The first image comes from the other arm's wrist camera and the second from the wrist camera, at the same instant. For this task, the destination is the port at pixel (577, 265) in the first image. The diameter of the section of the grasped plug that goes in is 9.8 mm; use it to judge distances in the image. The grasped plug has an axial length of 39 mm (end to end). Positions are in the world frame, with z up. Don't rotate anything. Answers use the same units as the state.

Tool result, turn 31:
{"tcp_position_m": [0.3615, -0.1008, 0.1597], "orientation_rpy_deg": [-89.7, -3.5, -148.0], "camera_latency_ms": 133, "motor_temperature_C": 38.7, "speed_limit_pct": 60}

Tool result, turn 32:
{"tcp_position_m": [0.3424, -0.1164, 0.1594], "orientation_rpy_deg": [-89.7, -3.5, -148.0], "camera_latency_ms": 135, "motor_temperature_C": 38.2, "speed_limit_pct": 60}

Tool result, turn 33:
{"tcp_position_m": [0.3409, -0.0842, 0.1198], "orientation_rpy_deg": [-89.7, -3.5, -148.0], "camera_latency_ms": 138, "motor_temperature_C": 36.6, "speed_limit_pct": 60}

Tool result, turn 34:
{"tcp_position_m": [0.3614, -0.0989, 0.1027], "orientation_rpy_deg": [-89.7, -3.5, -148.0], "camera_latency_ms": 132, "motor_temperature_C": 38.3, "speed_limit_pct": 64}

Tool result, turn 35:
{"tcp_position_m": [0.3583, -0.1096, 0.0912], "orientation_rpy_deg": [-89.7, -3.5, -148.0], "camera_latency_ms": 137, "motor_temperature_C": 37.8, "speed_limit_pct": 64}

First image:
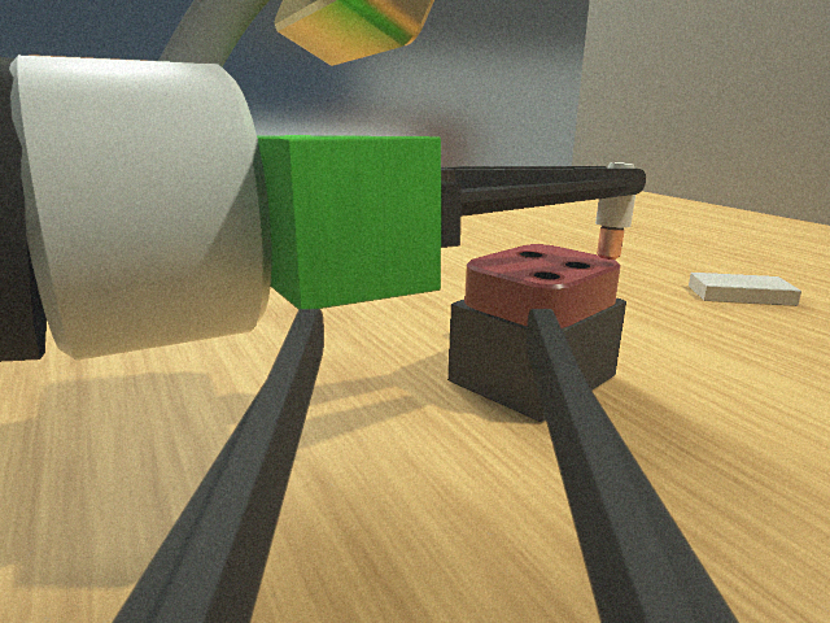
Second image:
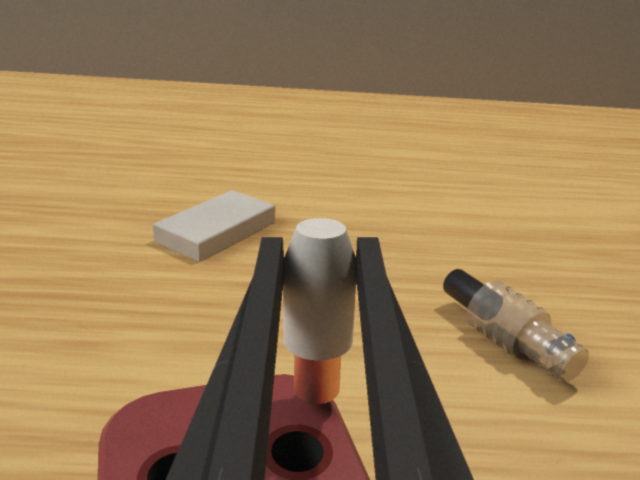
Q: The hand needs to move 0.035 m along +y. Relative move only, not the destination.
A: [0.0000, 0.0350, 0.0000]
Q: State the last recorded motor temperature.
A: 37.8 C
